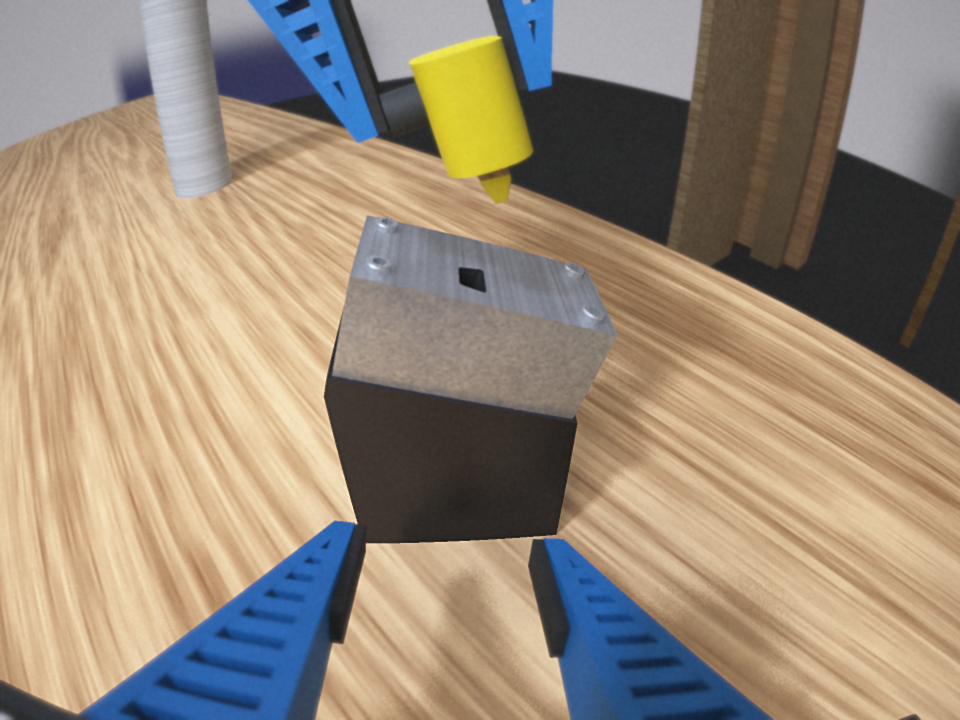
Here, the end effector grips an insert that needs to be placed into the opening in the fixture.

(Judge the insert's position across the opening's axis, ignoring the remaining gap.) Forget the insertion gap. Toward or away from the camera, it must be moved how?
Away from the camera
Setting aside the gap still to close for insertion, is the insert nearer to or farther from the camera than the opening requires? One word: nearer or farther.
nearer
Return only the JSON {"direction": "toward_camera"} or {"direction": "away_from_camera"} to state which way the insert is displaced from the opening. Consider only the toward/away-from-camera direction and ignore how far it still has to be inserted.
{"direction": "toward_camera"}
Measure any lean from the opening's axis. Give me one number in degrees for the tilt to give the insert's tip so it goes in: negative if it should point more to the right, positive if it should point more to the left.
+33°
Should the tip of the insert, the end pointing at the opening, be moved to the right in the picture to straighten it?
No
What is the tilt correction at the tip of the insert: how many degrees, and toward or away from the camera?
6° toward the camera
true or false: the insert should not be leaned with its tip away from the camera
true
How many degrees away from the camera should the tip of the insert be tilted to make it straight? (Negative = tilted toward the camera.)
-6°
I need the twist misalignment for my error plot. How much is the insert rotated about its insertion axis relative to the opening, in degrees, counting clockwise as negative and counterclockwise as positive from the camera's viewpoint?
5°
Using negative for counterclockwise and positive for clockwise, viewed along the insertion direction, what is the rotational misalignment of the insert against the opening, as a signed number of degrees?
-5°
